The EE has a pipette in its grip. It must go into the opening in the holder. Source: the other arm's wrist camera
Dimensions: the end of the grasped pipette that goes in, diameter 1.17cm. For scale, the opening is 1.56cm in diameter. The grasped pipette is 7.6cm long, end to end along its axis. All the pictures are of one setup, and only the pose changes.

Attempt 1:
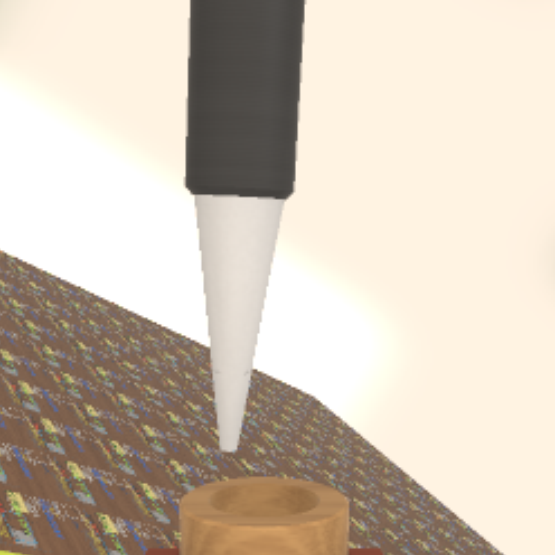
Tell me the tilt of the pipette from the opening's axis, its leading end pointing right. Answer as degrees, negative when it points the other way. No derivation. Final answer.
-2.8

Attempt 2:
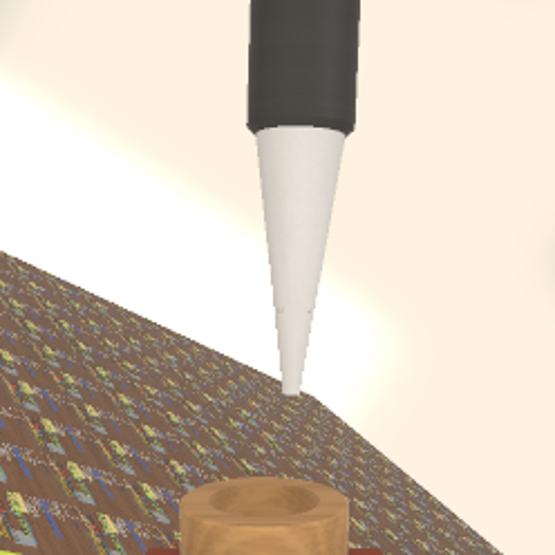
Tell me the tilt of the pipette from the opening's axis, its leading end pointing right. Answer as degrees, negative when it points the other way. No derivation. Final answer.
-1.8

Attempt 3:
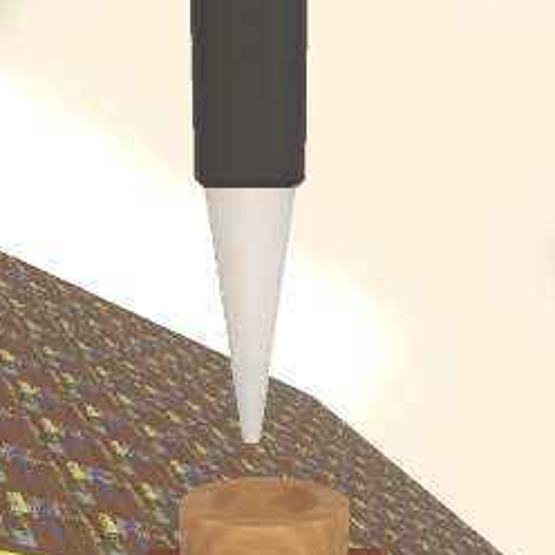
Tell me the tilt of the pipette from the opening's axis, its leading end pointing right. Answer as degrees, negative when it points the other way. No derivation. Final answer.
0.1

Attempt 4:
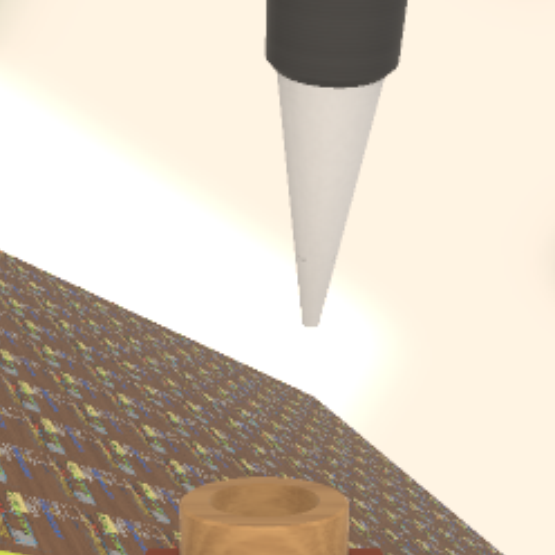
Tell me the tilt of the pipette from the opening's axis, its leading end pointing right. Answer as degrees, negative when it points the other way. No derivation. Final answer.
-2.4

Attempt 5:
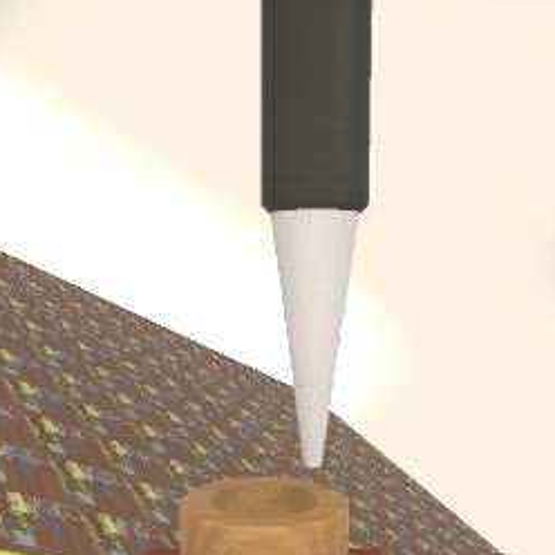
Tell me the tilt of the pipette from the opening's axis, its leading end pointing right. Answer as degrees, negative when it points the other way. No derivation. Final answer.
0.1

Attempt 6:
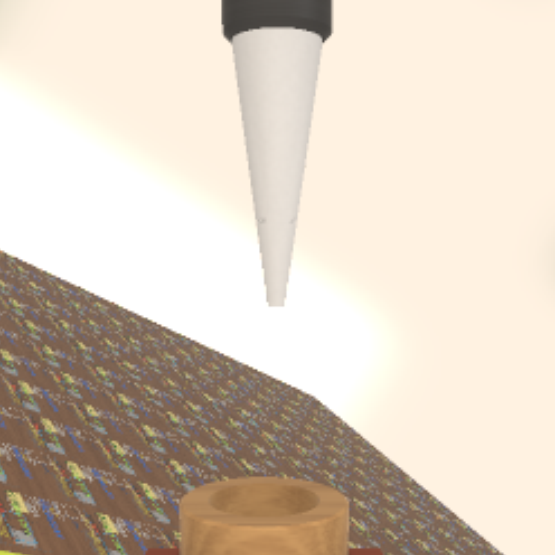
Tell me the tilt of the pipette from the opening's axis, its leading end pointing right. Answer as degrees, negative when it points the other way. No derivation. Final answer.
-0.1
